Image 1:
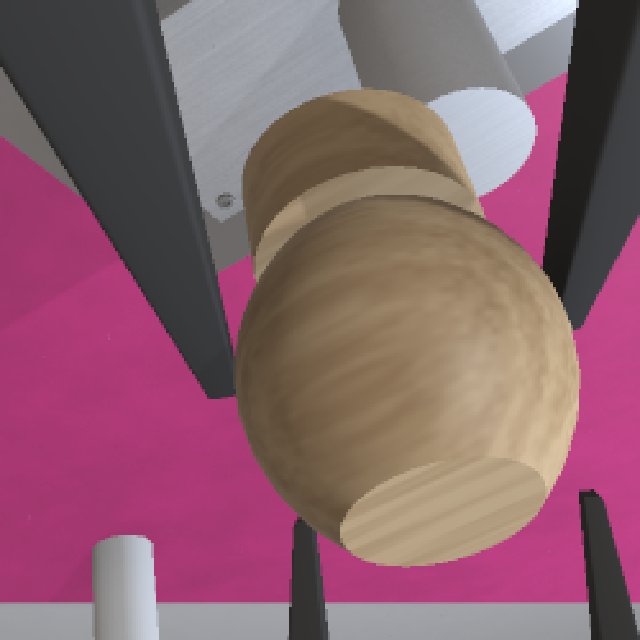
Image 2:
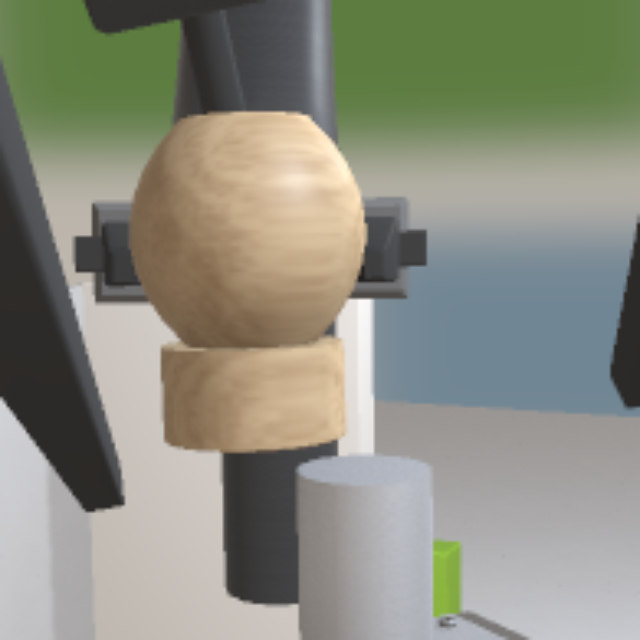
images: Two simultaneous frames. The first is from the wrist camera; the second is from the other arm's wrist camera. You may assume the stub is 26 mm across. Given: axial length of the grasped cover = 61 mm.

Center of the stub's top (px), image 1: (462, 148)
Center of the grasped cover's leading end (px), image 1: (349, 177)
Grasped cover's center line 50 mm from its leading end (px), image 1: (422, 437)
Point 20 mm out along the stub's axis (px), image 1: (497, 232)
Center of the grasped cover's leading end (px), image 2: (255, 436)
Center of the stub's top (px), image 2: (364, 469)
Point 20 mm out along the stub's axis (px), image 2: (363, 366)
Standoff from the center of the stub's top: 6.2 mm
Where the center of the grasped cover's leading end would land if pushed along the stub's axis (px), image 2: (256, 467)
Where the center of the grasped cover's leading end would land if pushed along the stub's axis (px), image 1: (342, 152)

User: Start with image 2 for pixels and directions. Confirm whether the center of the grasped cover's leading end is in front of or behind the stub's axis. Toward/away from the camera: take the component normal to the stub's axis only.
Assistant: Behind

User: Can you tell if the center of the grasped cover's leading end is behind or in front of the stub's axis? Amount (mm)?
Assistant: Behind, 3.0 mm

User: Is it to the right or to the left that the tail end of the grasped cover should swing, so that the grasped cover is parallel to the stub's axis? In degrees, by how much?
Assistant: Right, 1°

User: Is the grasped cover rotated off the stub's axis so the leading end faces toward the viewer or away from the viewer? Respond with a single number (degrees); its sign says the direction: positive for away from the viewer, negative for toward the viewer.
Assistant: -2

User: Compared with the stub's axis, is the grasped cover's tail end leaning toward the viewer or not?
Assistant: No

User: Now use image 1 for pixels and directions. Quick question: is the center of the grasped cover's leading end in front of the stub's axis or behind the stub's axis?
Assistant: In front

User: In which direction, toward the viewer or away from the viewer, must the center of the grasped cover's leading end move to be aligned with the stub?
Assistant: Away
